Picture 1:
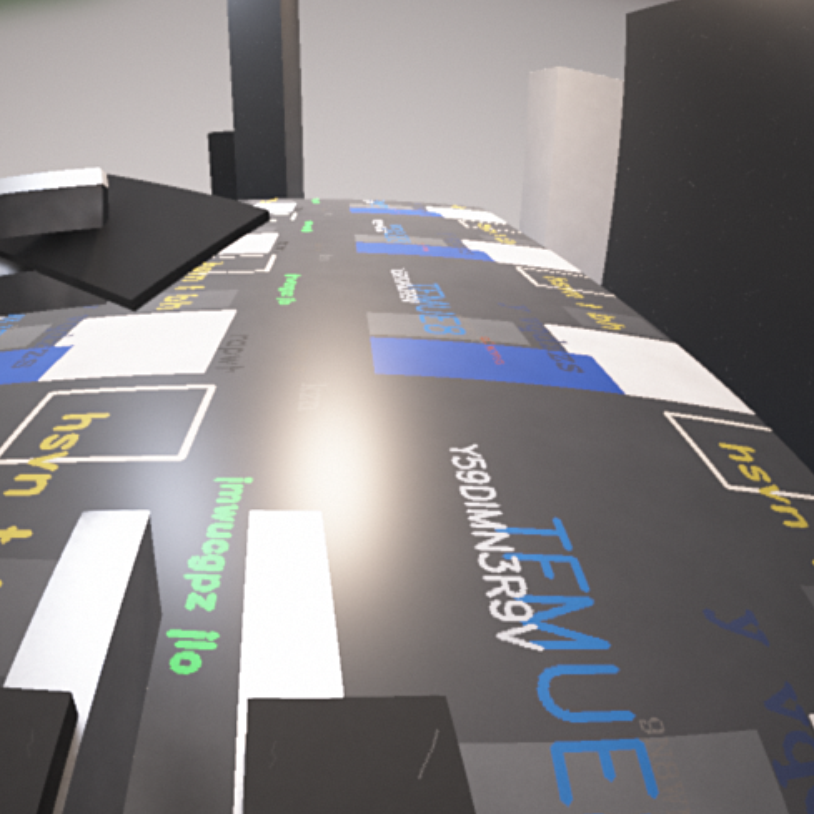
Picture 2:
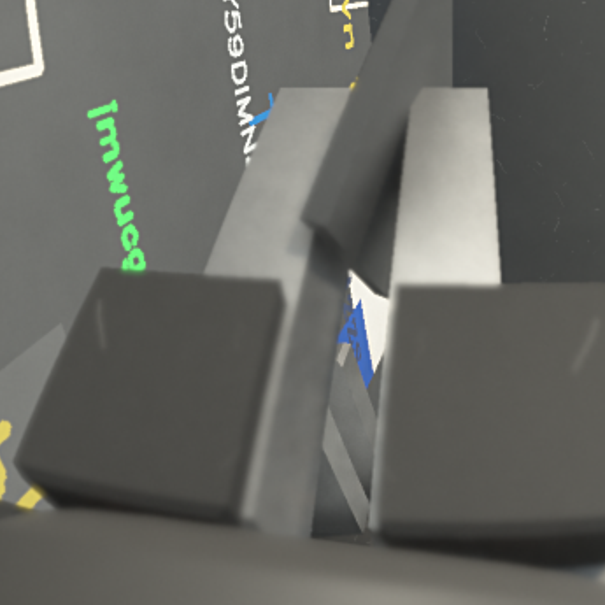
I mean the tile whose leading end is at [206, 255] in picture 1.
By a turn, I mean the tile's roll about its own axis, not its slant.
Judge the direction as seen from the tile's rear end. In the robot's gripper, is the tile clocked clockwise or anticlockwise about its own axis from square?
clockwise
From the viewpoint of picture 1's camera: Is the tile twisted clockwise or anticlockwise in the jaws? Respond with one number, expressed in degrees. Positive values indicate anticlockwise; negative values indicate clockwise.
+18
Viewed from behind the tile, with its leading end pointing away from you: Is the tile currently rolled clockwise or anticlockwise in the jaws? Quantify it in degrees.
18° clockwise
